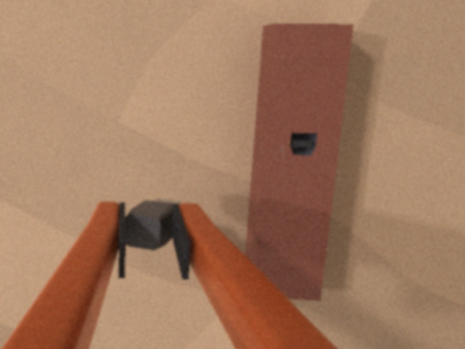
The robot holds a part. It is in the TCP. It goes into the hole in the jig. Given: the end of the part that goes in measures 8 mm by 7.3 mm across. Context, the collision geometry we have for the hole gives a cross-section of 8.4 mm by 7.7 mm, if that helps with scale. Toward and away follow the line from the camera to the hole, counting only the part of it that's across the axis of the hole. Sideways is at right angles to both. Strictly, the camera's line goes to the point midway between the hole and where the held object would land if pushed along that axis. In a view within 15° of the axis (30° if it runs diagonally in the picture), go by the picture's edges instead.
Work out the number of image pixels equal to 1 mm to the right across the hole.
3.1

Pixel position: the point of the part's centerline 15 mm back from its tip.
(156, 220)

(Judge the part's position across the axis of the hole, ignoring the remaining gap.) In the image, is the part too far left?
Yes

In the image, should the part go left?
No

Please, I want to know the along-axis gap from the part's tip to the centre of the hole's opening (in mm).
8.2

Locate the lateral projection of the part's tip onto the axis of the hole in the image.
(310, 149)

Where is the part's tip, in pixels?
(168, 209)

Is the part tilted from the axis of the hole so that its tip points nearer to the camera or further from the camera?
Further

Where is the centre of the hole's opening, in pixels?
(303, 144)

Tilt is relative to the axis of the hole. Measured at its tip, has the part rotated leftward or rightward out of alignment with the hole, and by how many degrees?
Rightward, 11°

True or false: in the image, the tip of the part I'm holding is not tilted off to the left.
True

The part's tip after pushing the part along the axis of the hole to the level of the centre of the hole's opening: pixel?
(168, 202)
